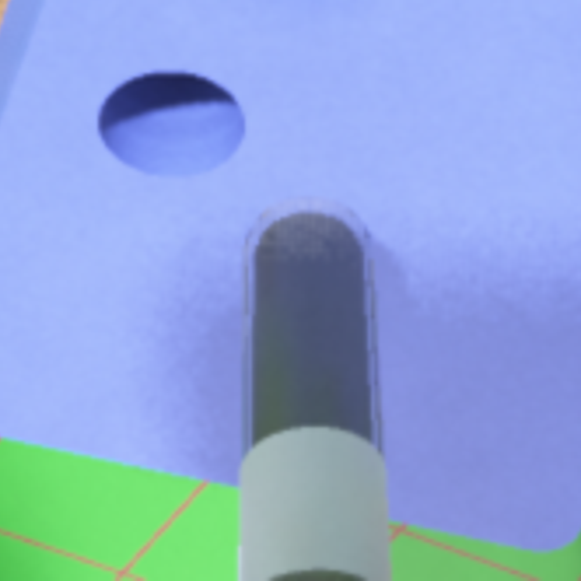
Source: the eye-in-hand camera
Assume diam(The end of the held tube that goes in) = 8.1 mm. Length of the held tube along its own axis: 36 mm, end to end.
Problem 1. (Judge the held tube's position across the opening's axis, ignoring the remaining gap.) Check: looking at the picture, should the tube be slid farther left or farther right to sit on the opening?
Farther left

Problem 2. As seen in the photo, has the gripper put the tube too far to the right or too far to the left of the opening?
It has put it too far to the right.
